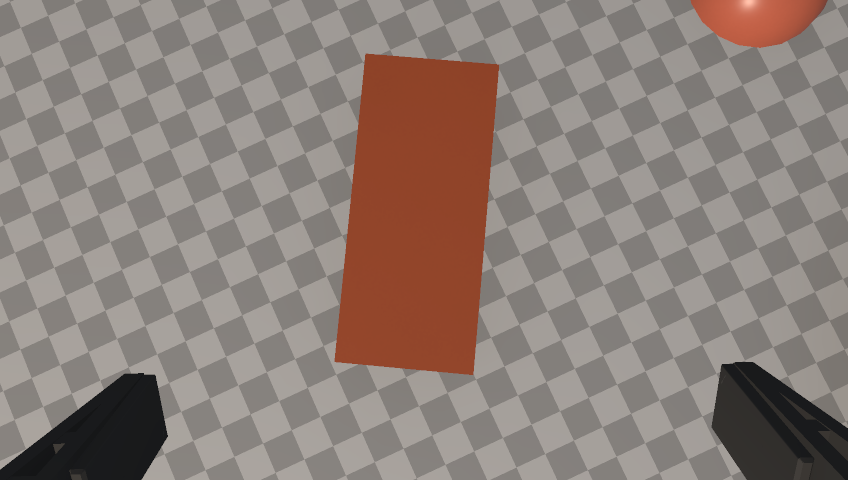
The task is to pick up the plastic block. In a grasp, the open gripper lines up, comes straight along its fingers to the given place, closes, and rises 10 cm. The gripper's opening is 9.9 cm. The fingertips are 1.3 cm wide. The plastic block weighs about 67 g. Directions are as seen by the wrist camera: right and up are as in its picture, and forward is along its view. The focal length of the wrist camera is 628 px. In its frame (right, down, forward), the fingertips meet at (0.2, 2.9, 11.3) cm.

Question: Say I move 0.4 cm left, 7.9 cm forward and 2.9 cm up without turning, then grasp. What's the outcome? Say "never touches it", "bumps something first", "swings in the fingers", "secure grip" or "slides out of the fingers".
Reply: secure grip
